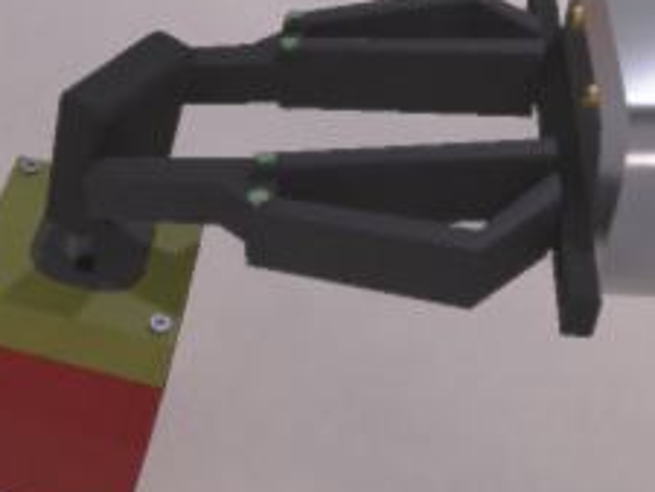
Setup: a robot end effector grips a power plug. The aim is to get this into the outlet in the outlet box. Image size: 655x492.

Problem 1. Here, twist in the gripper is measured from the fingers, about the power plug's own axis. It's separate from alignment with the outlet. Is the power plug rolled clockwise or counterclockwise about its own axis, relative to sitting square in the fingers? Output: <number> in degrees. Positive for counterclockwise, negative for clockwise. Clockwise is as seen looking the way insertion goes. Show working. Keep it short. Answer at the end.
Across its tip, its midline runs from [94, 229] to [104, 236]
Square in the fingers, that would run from [93, 231] to [106, 235]
So it's rolled about 25° clockwise
Final answer: -25
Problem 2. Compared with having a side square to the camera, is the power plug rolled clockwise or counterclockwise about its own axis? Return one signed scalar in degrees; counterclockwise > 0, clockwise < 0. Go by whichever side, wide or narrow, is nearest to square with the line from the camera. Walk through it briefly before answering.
Across its tip, its midline runs from [94, 229] to [104, 236]
Square to the camera, that would run from [93, 232] to [106, 234]
So it's rolled about 30° clockwise
Final answer: -30
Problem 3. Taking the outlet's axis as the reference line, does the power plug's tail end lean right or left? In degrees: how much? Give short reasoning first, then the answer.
Tip at [99, 233]
50 mm back along its center line: [126, 96]
If it were straight, that would be at [123, 91]
The difference has a component of 3.5 px right
At about 3.84 px/mm, that's 3.5 / 3.84 = 0.9 mm
Its tail end leans asin(0.9 / 50) = 1° that way, so its tip points left
Final answer: 1° right
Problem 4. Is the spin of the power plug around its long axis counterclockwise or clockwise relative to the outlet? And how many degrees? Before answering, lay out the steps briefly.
Across its tip, its midline runs from [94, 229] to [104, 236]
Matched to the outlet, that would run from [93, 231] to [106, 235]
So it's rolled about 25° clockwise
Final answer: 25° clockwise
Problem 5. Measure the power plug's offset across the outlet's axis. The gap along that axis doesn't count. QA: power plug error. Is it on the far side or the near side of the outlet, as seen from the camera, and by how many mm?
Far side, 2.2 mm
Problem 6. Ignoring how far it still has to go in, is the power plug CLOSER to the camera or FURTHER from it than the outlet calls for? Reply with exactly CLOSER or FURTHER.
FURTHER
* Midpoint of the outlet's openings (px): [94, 238]
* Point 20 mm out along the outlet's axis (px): [102, 186]
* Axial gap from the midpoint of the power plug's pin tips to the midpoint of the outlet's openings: 0.5 mm
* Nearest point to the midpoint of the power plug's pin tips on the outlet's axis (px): [94, 237]
